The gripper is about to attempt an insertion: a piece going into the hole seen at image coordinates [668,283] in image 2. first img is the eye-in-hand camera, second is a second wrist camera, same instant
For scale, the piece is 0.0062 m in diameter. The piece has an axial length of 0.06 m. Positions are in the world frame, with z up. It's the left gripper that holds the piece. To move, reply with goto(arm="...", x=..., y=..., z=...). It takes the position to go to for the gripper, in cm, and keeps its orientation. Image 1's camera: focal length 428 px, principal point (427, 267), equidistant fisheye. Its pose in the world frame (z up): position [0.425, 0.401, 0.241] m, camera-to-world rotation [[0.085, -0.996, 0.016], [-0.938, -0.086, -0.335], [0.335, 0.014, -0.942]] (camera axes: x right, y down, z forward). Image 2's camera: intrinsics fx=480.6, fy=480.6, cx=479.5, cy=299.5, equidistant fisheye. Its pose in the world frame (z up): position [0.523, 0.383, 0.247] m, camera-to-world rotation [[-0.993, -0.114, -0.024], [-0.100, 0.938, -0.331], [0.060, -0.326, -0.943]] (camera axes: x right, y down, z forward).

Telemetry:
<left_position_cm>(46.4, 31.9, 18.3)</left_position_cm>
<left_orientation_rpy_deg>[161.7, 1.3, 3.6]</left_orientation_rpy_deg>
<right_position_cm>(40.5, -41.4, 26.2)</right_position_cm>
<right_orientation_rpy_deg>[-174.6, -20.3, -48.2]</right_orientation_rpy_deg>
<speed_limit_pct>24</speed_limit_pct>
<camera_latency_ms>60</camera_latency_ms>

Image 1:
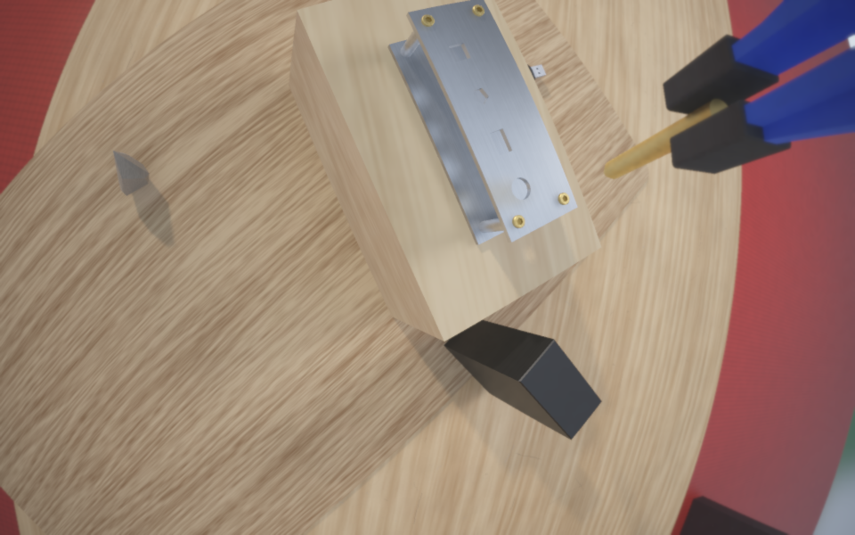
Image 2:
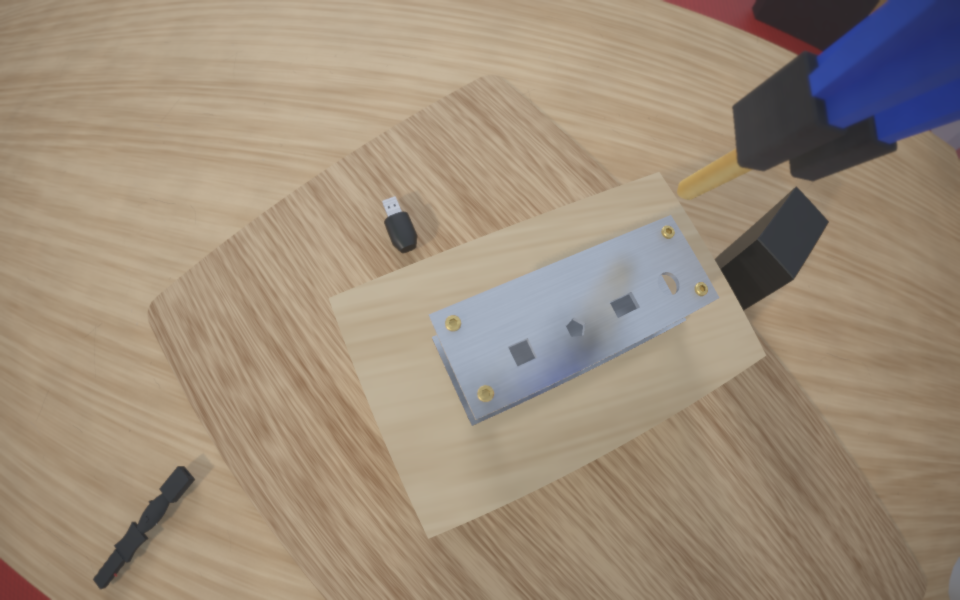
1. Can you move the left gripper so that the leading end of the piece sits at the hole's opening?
goto(arm="left", x=45.9, y=33.8, z=15.8)
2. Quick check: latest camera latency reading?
60 ms
